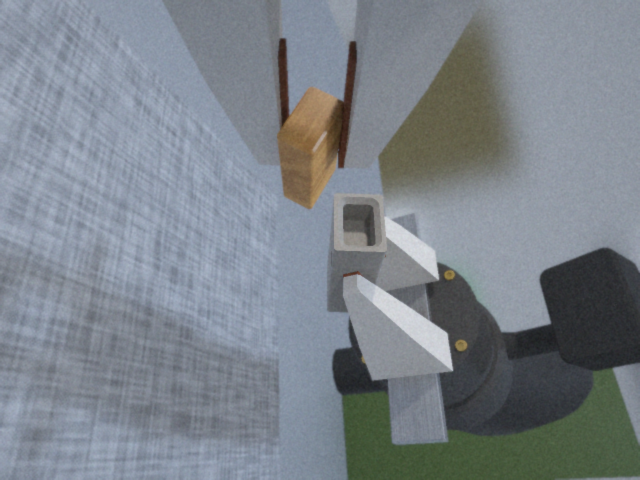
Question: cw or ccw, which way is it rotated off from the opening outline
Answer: cw
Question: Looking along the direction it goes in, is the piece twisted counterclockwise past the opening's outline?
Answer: No.
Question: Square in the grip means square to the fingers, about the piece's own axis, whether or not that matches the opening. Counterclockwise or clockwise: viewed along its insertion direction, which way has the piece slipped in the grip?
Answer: It has slipped clockwise in the grip.
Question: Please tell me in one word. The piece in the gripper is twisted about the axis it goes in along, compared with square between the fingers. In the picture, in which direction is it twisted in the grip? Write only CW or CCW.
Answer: CW
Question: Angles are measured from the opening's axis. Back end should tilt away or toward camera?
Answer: away
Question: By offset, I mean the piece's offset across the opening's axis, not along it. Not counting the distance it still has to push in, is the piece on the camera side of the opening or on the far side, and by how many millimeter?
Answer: On the camera side, 2.6 mm.
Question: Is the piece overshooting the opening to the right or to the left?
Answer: left
